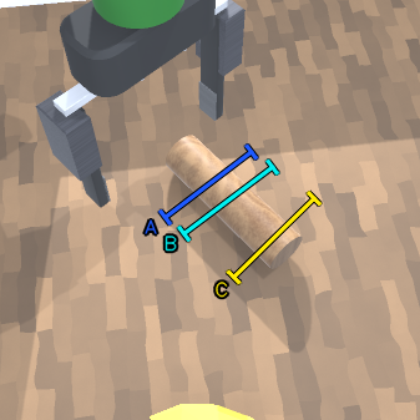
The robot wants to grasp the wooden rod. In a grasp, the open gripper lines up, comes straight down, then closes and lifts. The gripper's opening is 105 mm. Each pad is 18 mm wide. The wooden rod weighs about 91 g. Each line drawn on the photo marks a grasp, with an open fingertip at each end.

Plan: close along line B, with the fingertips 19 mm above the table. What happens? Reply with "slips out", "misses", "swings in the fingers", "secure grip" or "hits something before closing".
secure grip
